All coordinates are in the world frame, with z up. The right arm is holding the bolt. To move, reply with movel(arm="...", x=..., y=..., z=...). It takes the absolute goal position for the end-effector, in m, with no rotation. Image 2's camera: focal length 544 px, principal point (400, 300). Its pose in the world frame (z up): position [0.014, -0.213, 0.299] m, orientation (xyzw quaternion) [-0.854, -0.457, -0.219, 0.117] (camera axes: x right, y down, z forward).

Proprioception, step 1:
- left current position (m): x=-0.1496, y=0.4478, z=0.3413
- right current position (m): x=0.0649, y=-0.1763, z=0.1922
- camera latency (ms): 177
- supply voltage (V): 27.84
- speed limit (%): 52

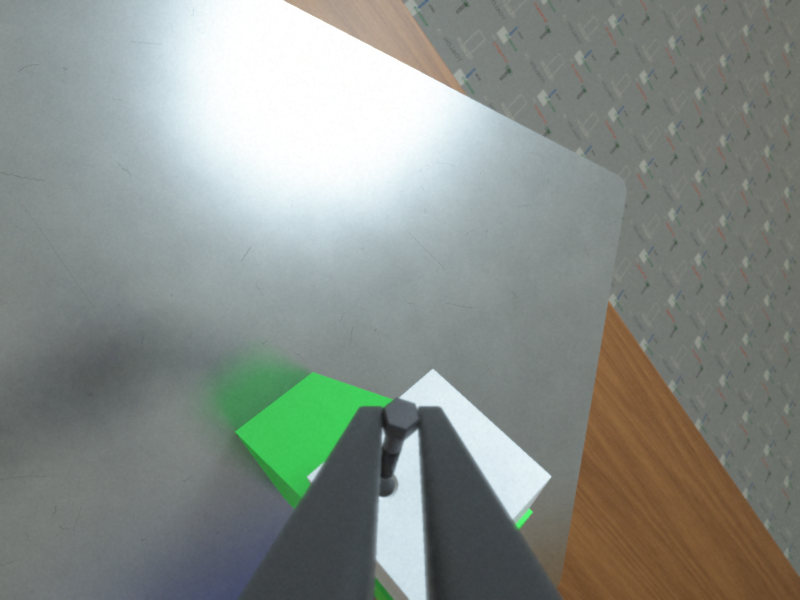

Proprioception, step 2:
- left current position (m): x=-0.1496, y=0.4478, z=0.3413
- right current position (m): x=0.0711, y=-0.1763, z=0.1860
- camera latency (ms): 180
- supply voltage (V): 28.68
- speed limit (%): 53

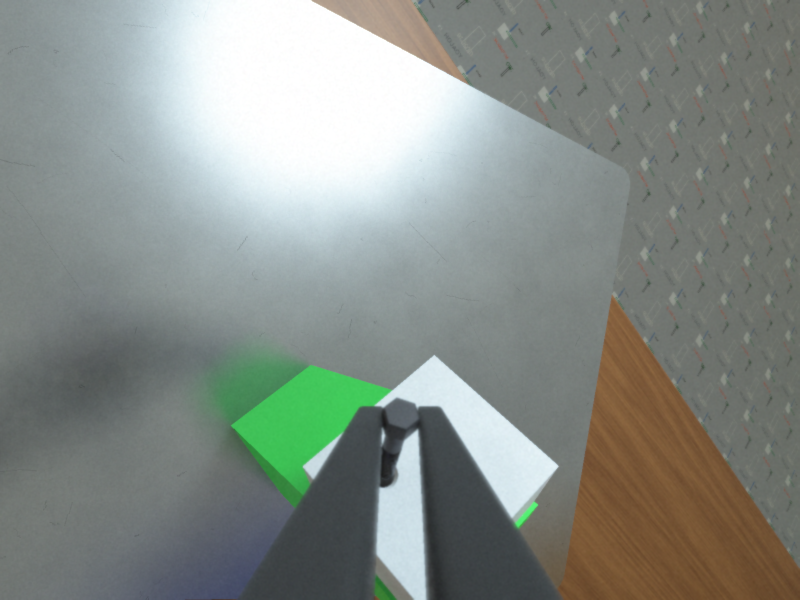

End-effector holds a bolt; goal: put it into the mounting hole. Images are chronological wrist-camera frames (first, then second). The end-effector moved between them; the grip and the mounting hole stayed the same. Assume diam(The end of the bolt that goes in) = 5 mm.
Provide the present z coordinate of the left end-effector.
0.3413 m
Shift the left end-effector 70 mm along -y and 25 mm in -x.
movel(arm="left", x=-0.1746, y=0.3778, z=0.3413)
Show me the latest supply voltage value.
28.68 V
